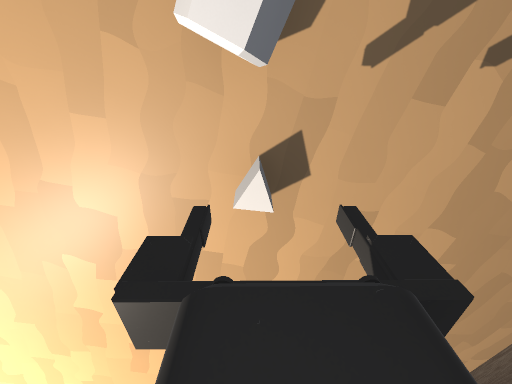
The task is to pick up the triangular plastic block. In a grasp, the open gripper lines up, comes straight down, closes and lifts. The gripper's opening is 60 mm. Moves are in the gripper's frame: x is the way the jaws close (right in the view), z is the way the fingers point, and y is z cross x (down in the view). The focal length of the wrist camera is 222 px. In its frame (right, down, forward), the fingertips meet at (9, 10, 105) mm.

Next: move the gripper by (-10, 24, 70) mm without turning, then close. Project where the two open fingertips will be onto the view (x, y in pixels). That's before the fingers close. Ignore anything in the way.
(215, 187) and (290, 187)

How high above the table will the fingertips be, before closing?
8 mm

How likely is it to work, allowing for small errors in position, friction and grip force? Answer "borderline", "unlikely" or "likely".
likely
